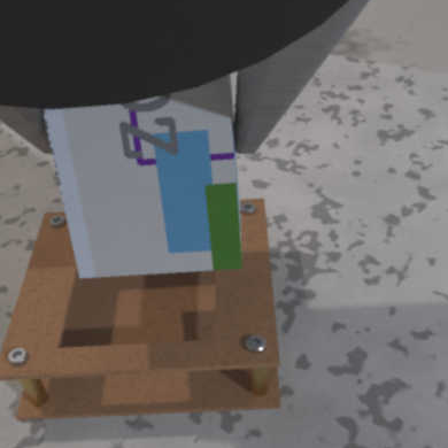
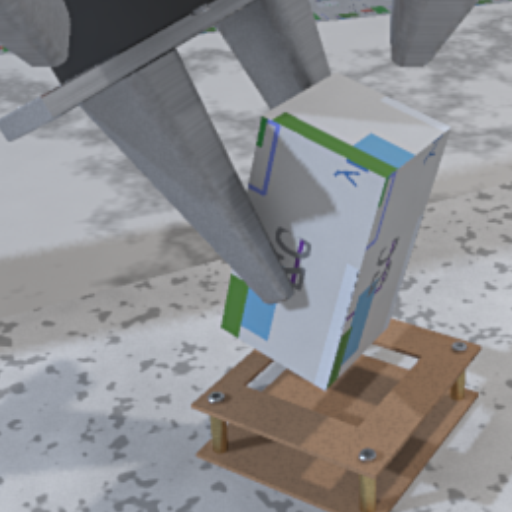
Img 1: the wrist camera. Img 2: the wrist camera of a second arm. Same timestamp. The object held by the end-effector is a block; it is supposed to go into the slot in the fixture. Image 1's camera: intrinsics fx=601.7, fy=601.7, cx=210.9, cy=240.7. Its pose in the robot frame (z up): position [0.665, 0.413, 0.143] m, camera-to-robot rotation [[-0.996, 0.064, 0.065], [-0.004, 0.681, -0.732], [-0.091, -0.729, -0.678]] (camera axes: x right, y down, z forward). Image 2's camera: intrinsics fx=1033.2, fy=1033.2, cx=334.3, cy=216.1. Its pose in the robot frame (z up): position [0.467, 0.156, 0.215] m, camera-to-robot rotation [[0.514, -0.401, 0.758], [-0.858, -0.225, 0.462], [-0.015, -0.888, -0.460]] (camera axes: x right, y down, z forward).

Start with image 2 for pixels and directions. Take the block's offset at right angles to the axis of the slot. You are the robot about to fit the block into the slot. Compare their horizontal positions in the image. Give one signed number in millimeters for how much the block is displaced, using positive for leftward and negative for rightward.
+8 mm
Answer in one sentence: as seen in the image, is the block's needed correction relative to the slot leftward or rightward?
Its needed correction is rightward.
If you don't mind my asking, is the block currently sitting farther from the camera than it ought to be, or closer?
closer
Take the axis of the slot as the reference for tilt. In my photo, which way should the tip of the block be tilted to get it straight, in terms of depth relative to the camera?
Toward the camera
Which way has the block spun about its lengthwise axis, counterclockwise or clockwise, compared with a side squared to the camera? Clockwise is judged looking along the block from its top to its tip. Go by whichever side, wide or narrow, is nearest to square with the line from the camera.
Clockwise
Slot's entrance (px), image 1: (142, 284)
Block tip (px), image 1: (167, 235)
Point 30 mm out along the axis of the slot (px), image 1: (122, 202)
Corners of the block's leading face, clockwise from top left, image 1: (108, 209), (239, 200), (242, 268), (79, 278)
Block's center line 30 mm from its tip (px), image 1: (152, 120)
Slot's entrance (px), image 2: (334, 370)
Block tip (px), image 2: (306, 327)
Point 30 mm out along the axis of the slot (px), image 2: (332, 289)
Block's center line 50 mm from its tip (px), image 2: (340, 192)
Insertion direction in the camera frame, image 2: [0.01, 0.89, 0.46]
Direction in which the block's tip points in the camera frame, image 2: [-0.21, 0.80, 0.56]
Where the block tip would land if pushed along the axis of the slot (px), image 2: (308, 384)
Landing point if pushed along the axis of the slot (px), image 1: (178, 291)
